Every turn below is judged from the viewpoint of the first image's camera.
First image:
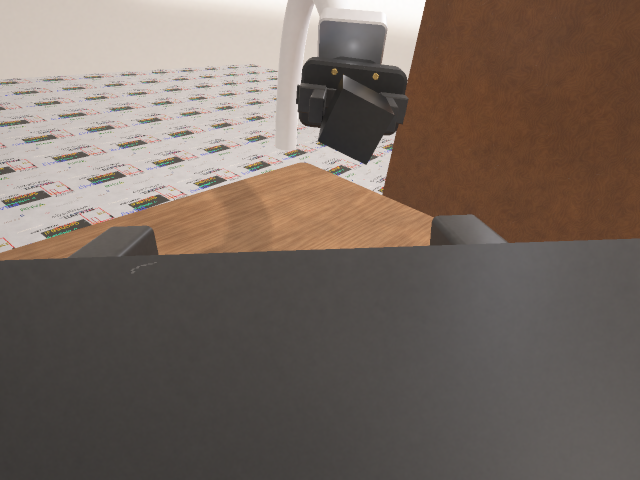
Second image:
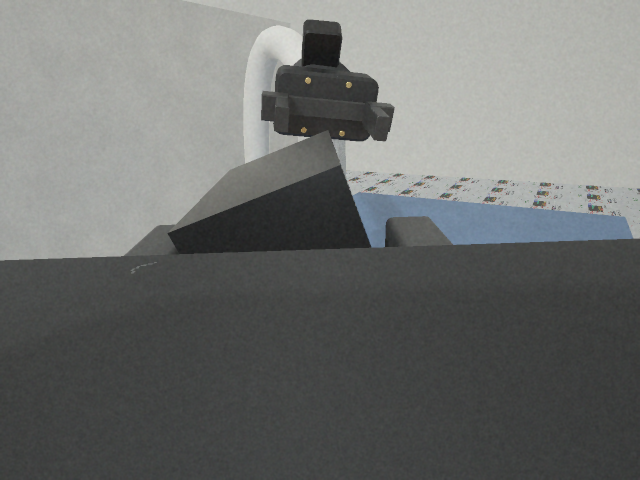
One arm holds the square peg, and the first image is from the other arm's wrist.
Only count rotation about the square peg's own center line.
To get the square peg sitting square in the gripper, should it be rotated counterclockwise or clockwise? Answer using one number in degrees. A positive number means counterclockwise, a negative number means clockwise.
20

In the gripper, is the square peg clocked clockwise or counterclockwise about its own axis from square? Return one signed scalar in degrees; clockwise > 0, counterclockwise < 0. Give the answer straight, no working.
20
